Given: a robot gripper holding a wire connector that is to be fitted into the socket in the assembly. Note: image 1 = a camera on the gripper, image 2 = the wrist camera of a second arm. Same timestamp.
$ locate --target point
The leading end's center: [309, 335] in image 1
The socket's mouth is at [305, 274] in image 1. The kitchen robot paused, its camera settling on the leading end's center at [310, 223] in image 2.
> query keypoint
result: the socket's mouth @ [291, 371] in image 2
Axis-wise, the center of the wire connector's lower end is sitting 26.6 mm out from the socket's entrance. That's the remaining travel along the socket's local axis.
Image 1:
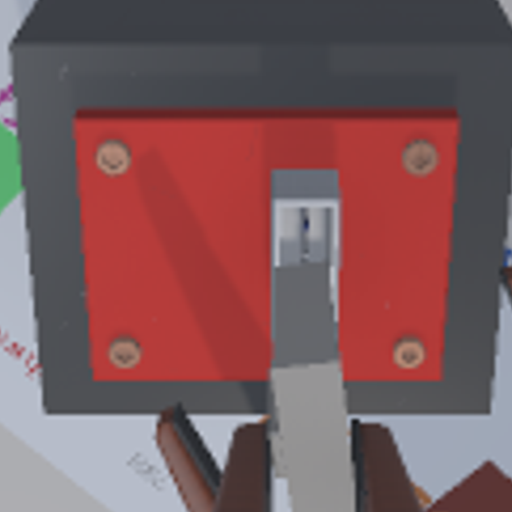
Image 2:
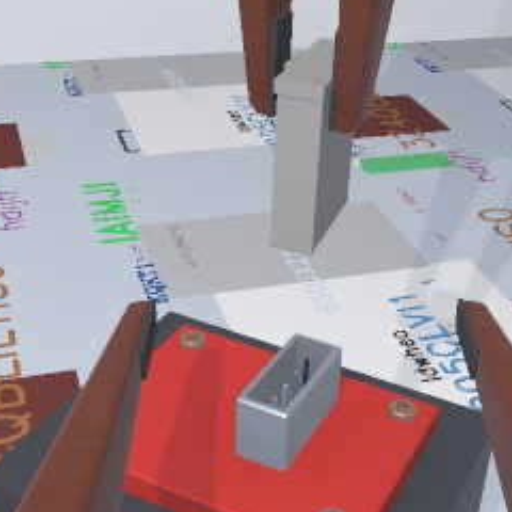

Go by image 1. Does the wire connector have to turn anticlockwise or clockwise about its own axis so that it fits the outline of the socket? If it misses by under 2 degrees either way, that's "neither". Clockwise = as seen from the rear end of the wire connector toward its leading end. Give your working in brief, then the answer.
Across its leading end, its midline runs from [282, 338] to [336, 332]
Matched to the socket, that would run from [282, 335] to [336, 335]
So it's rolled about 7° anticlockwise
=> clockwise
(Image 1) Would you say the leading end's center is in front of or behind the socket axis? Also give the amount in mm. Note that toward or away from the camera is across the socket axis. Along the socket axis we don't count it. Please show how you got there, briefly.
Image 1: leading end at [309, 335], socket at [305, 274]
Image 2: leading end at [310, 223], socket at [291, 371]
Let g be the gap along the axis, d the offset away from image 1's camera, and s the offset to the right in image 1
s ≈ 0.1 mm
In image 1 it looks 7.6 mm out along the axis: 0.42 g + 0.91 d = 7.6
In image 2 it looks 23.7 mm out along the axis: 0.81 g - 0.55 d - 0.2 s = 23.7
Solving: g = 26.6 mm, d = -3.9 mm
=> in front, 3.9 mm
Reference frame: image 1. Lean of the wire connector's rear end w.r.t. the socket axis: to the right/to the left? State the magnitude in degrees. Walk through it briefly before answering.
Leading end at [309, 335]
20 mm back along its center line: [314, 419]
If it were straight, that would be at [314, 418]
The difference has a component of 0.7 px to the right
At about 9.04 px/mm, that's 0.7 / 9.04 = 0.1 mm
Its rear end leans asin(0.1 / 20) = 0° that way
=> 0 degrees
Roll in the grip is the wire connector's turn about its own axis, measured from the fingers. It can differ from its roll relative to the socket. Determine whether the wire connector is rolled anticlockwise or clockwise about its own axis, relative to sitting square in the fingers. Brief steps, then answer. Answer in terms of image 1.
Across its leading end, its midline runs from [282, 338] to [336, 332]
Square in the fingers, that would run from [282, 335] to [336, 335]
So it's rolled about 7° anticlockwise
=> anticlockwise
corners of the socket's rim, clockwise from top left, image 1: [280, 207], [332, 207], [329, 337], [279, 337]
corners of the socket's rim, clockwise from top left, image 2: [298, 336], [334, 348], [284, 410], [245, 396]
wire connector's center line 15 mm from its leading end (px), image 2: [316, 136]
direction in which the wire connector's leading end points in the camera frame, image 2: [-0.05, 0.86, 0.51]
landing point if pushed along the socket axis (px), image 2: [300, 359]
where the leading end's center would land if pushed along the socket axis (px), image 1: [304, 248]
